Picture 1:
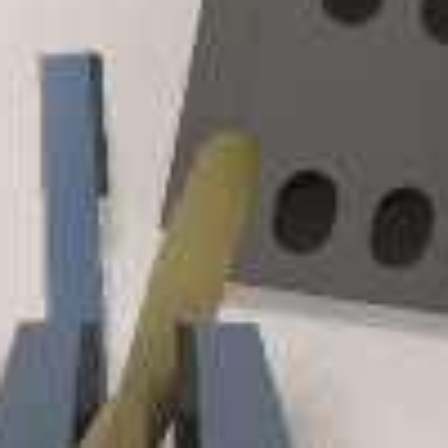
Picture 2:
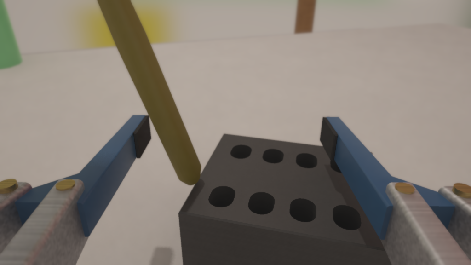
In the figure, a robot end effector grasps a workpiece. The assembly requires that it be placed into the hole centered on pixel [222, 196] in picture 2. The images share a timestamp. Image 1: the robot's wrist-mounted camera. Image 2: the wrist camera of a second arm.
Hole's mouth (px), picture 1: [305, 212]
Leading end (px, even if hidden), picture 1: [227, 165]
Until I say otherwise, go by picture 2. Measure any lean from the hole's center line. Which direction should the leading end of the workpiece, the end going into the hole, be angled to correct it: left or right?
left
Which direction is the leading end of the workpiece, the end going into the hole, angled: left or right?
right
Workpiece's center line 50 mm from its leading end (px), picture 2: [141, 62]
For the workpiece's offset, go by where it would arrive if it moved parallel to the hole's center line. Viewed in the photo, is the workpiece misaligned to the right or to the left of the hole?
Left
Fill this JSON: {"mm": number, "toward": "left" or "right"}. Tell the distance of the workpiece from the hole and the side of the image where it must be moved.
{"mm": 10.9, "toward": "right"}
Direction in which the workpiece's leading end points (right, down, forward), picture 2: [0.27, 0.83, 0.48]
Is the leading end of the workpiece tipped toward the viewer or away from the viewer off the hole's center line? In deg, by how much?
0°
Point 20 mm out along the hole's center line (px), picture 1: [344, 241]
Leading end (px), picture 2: [193, 179]
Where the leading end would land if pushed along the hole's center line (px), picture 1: [225, 163]
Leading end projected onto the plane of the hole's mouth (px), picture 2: [193, 182]
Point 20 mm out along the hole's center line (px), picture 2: [221, 151]
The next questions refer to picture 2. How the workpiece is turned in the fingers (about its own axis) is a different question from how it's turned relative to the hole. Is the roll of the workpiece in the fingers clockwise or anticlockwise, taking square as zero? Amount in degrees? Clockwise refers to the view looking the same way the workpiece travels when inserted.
Clockwise, 11°
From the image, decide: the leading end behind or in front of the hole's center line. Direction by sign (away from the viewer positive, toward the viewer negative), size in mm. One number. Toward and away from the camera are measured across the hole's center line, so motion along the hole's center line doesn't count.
9.2
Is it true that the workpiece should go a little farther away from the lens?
No
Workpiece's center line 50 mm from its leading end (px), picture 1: [195, 258]
